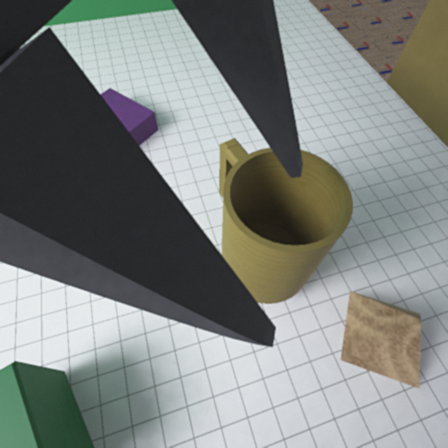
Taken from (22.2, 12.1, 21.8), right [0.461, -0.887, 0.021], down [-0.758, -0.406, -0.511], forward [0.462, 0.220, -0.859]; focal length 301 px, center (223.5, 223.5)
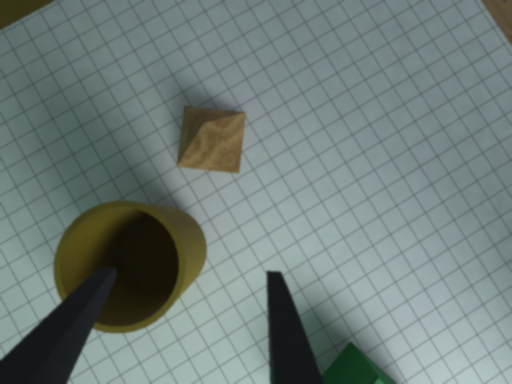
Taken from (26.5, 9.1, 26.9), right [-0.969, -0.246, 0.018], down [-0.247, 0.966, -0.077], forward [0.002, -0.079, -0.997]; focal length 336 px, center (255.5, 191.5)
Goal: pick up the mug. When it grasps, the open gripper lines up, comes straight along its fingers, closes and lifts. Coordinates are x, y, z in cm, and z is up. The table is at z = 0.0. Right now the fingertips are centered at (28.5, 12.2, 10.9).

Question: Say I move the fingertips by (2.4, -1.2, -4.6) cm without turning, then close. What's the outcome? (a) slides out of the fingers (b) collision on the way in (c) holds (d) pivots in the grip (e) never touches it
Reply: c

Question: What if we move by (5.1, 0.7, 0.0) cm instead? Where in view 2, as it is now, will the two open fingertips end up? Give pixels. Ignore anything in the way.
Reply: (5, 259) and (157, 262)

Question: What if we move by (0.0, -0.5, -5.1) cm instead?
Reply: (151, 249) and (264, 251)

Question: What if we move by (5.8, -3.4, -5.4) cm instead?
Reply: (76, 182) and (186, 185)

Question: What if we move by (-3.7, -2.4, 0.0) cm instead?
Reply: (206, 239) and (354, 243)

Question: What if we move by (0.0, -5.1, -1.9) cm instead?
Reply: (156, 171) and (287, 175)

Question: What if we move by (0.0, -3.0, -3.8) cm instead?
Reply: (156, 209) and (276, 212)

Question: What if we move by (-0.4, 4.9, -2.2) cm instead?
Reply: (114, 359) and (249, 362)

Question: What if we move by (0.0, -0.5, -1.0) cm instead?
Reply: (126, 258) and (267, 261)
